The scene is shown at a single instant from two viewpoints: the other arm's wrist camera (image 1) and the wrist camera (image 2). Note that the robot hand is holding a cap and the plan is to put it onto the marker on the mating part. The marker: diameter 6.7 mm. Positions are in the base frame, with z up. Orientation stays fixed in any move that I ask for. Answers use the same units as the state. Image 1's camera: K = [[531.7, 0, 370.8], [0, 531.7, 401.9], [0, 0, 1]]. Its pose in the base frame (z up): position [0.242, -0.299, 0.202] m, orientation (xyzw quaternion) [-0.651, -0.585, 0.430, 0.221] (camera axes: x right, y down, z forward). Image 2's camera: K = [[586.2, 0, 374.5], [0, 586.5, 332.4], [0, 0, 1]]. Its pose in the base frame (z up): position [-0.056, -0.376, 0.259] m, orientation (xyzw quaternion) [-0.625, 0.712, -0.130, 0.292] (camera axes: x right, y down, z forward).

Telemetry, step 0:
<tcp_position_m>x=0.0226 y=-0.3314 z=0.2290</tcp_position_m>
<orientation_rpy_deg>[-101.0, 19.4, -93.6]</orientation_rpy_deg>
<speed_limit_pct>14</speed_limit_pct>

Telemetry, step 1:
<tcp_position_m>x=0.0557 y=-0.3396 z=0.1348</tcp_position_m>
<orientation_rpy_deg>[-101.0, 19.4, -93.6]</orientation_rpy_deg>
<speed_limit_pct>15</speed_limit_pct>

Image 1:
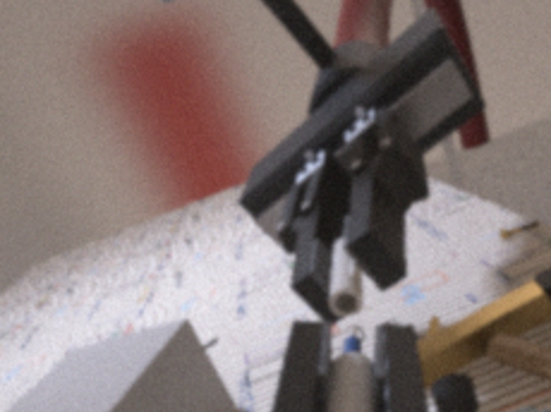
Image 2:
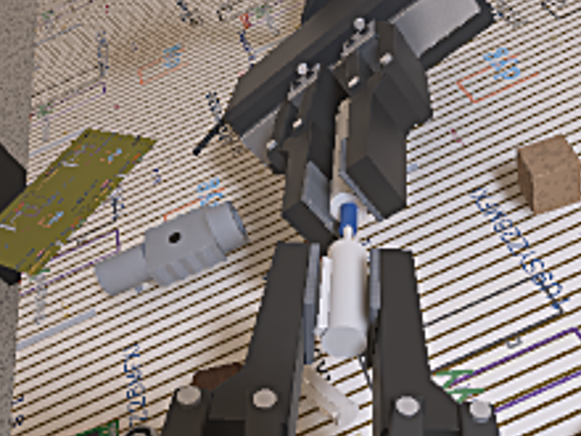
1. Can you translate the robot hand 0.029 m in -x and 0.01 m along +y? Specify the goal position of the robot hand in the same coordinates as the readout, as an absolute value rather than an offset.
x=0.0267 y=-0.3296 z=0.1348
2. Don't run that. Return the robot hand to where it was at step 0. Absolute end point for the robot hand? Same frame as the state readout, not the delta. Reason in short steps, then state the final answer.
Now at x=0.0557 y=-0.3396 z=0.1348
Move by x=-0.0331 y=0.0082 z=0.0942
x: 0.0557 - 0.0331 = 0.0226
y: -0.3396 + 0.0082 = -0.3314
z: 0.1348 + 0.0942 = 0.2290
=> x=0.0226 y=-0.3314 z=0.2290
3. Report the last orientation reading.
[-101.0, 19.4, -93.6]
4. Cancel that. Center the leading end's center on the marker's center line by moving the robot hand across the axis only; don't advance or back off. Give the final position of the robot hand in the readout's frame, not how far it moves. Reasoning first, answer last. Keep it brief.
Now at x=0.0557 y=-0.3396 z=0.1348
Move by x=-0.0007 y=0.0015 z=-0.0038
x: 0.0557 - 0.0007 = 0.0550
y: -0.3396 + 0.0015 = -0.3381
z: 0.1348 - 0.0038 = 0.1310
=> x=0.0550 y=-0.3381 z=0.1310
